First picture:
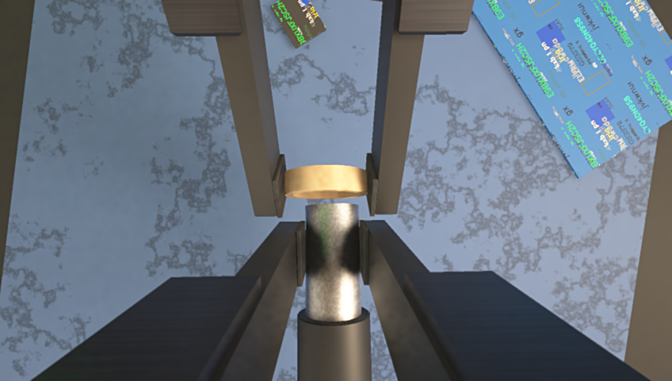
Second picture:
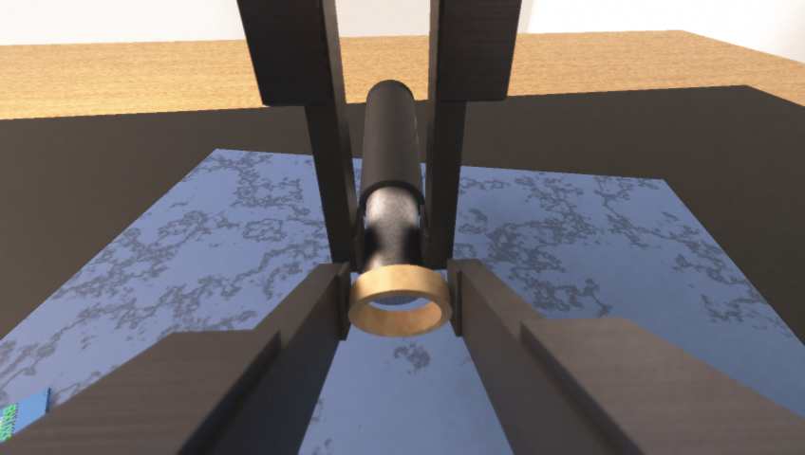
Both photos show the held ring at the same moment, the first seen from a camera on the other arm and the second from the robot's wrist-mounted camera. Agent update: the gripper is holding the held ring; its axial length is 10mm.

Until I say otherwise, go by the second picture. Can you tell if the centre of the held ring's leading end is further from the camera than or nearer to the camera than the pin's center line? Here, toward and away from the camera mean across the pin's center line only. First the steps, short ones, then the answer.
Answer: The second picture: leading end at (399, 292), pin at (393, 290)
The first picture: leading end at (326, 195), pin at (331, 205)
Let g be the gap along the axis, d the offset away from the second picture's camera, and s the offset to the right in the second picture
s ≈ 2.5 mm
In the second picture it looks 0.9 mm out along the axis: 0.86 g + 0.51 d - 0.01 s = 0.9
In the first picture it looks 4.9 mm out along the axis: 1.0 g - 0.08 d = 4.9
Solving: g = 4.4 mm, d = -5.7 mm
=> nearer
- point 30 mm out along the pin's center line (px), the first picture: (331, 145)
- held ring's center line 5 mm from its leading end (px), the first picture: (326, 184)
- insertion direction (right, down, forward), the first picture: [0.02, 0.99, -0.13]
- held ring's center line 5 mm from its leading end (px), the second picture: (400, 304)
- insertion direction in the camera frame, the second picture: [-0.03, -0.75, 0.66]
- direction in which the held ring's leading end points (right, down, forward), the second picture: [-0.03, -0.75, 0.66]
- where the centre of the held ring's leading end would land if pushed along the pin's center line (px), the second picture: (399, 282)
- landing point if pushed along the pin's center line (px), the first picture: (326, 204)
